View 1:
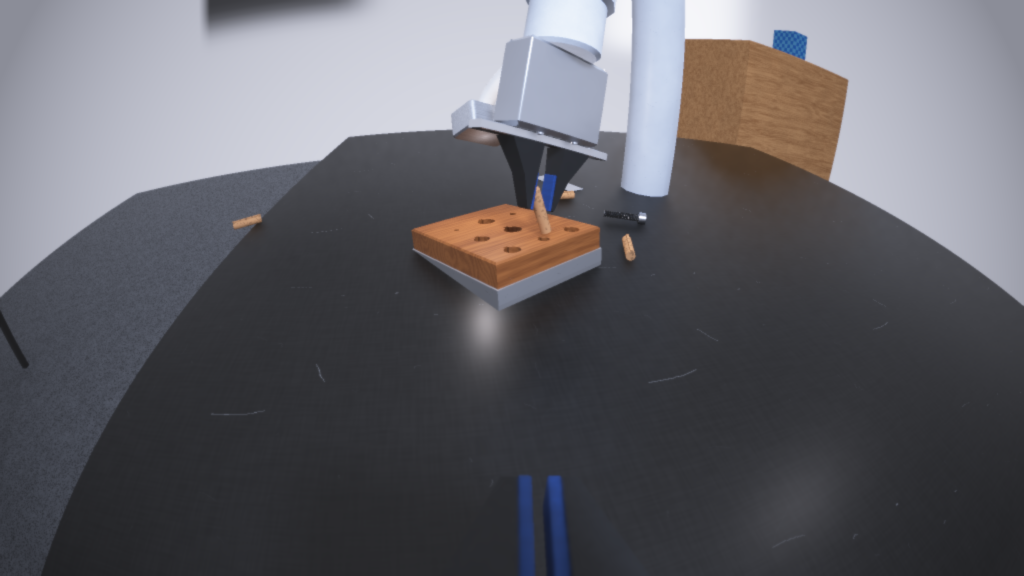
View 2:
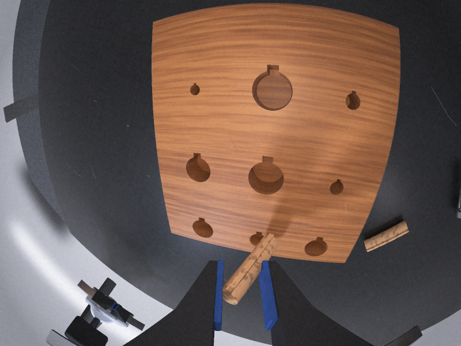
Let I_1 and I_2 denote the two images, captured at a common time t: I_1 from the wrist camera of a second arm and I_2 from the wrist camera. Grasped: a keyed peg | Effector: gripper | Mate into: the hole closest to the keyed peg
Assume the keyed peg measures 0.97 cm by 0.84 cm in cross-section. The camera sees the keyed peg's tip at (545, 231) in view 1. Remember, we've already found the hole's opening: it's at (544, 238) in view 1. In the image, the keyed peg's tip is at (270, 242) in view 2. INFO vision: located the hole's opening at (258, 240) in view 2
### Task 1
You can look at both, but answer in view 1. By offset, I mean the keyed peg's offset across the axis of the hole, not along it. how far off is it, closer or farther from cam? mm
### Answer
farther, 7.0 mm

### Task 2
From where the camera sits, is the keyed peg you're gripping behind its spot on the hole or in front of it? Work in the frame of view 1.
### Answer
Behind

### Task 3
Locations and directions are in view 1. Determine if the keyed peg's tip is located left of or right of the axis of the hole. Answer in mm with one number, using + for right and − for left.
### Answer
+1.5

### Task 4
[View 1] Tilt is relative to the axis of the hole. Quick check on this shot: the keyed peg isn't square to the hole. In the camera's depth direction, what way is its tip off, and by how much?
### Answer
Away from the camera, 13.1°

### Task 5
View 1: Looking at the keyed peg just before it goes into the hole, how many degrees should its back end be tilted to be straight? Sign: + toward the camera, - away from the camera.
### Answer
-13.1°

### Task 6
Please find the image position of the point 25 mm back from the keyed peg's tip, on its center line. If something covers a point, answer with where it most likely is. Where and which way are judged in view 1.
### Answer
(537, 201)

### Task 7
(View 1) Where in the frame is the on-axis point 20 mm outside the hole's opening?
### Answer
(543, 212)

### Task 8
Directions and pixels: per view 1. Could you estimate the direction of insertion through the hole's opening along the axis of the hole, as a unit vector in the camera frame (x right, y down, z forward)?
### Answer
[0.05, 0.90, 0.43]

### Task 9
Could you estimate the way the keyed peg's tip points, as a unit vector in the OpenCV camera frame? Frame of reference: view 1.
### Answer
[0.28, 0.75, 0.59]

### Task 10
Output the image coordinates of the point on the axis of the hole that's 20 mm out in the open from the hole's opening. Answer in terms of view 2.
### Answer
(250, 271)

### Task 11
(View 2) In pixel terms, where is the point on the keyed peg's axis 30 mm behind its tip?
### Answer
(235, 288)

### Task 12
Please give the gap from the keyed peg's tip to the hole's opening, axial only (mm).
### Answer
3.7 mm

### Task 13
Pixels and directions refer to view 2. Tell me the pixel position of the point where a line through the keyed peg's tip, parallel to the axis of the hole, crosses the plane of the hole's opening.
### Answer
(270, 237)

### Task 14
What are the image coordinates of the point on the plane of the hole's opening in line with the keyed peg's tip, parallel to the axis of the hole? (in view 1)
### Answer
(545, 235)

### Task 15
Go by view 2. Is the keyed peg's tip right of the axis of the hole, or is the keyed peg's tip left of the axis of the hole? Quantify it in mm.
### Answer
right, 5.9 mm

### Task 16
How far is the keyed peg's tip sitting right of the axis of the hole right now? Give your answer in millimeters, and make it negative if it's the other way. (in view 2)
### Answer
+5.9
